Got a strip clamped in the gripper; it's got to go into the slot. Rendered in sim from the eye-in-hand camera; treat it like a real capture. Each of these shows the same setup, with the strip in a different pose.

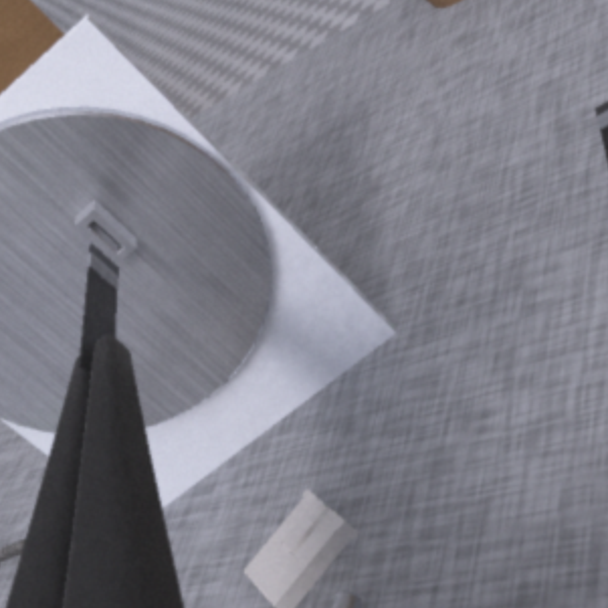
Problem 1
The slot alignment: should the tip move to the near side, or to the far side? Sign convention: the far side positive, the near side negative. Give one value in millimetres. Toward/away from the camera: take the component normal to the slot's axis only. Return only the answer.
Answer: 0.0

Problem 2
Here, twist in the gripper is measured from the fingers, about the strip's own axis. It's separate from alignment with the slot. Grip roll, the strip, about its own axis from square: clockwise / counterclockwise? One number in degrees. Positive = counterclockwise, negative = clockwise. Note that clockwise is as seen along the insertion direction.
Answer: 0

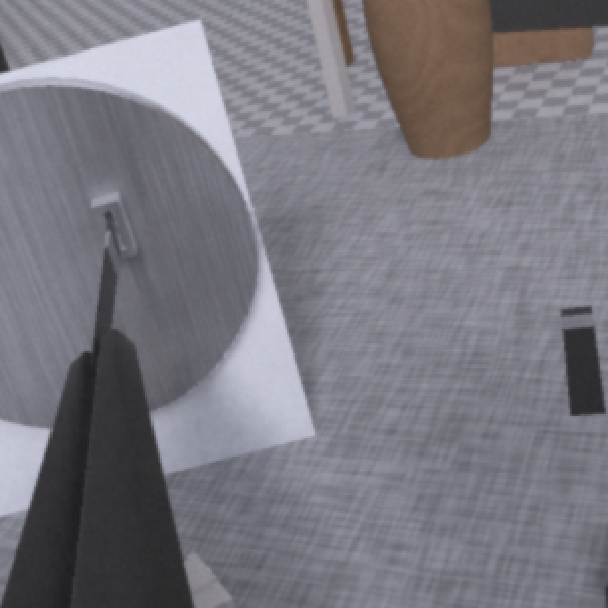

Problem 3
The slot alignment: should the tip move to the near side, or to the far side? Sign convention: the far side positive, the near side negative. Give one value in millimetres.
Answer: 0.1

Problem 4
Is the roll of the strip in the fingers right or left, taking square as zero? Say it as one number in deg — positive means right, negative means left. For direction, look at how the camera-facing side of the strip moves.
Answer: 30

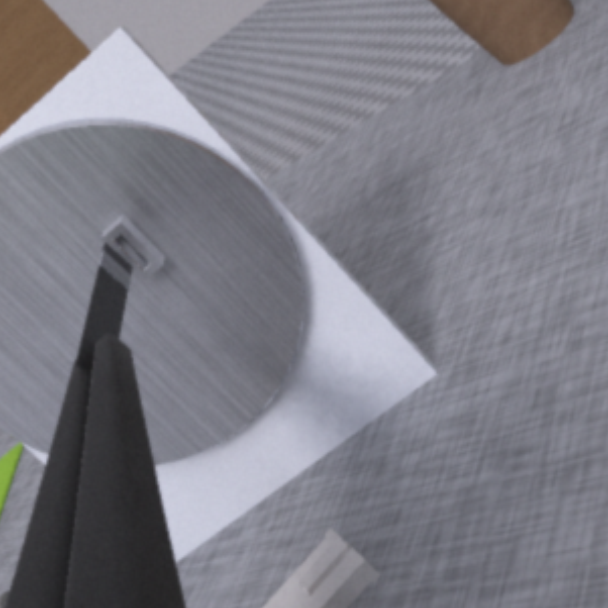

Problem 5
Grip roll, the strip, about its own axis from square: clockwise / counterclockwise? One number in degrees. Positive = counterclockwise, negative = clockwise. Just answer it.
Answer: 1

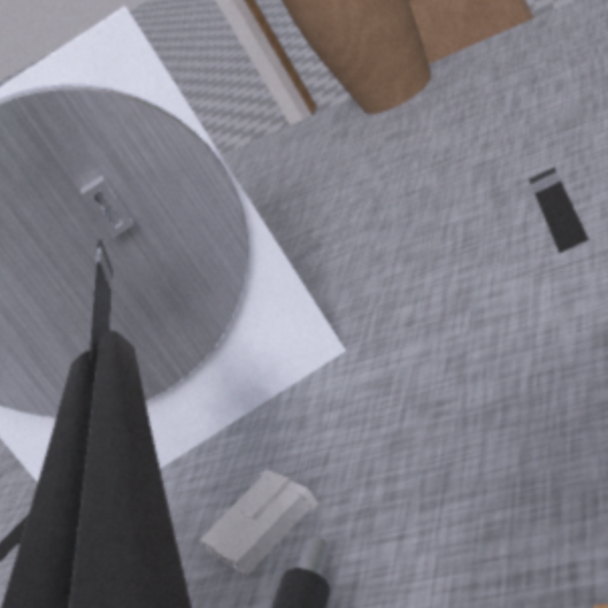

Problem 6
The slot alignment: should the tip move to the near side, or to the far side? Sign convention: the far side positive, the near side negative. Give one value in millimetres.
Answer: -1.1

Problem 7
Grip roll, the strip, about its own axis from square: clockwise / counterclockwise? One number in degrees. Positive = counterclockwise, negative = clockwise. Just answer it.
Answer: -26

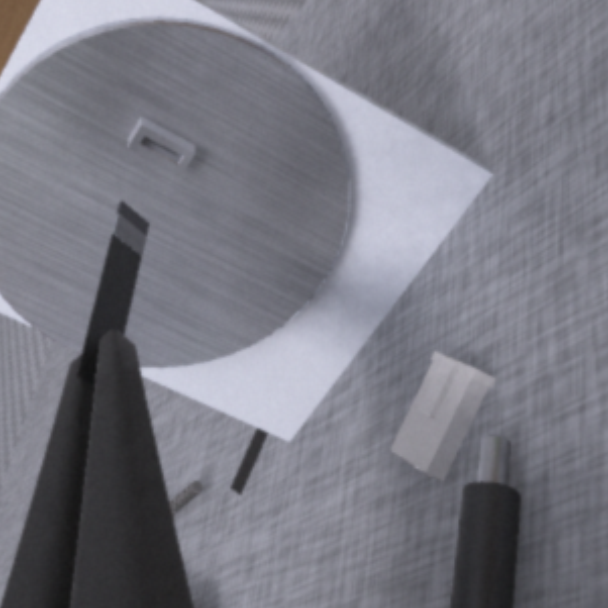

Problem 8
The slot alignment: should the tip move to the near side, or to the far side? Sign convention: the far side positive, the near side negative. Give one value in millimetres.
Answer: -9.1

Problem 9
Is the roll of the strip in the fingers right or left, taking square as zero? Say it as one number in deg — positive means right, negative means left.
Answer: -1

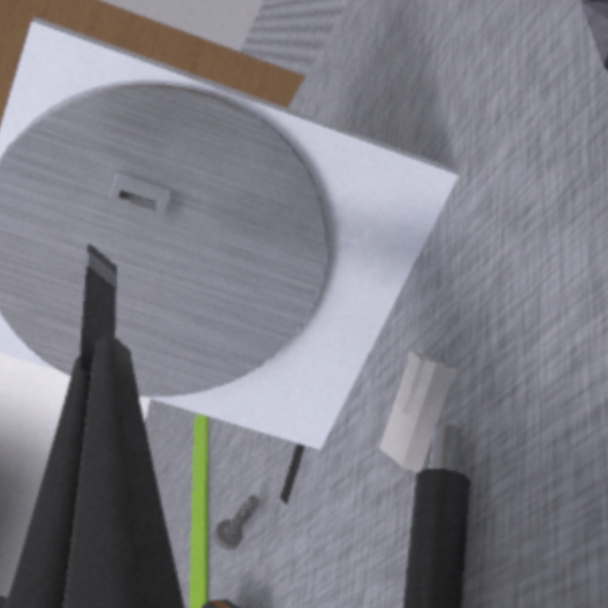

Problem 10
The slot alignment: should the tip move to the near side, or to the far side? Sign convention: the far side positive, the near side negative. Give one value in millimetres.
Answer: -2.1

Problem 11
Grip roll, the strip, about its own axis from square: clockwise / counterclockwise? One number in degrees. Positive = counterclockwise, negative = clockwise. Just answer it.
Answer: 2

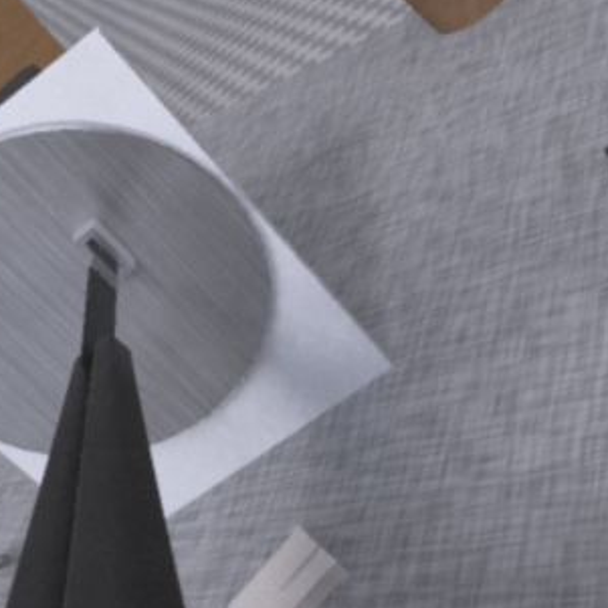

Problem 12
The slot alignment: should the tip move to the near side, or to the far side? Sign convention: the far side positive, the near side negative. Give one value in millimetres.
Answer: 0.2

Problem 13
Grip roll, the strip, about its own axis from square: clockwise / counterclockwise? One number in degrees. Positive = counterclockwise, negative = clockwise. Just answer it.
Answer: -3

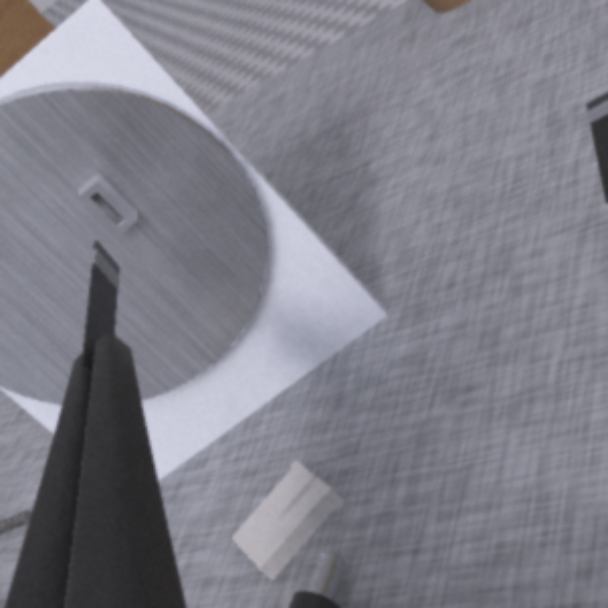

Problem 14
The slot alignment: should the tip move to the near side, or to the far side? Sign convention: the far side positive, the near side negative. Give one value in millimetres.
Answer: -1.6

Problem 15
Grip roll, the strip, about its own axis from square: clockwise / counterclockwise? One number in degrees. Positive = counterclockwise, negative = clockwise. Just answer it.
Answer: -8
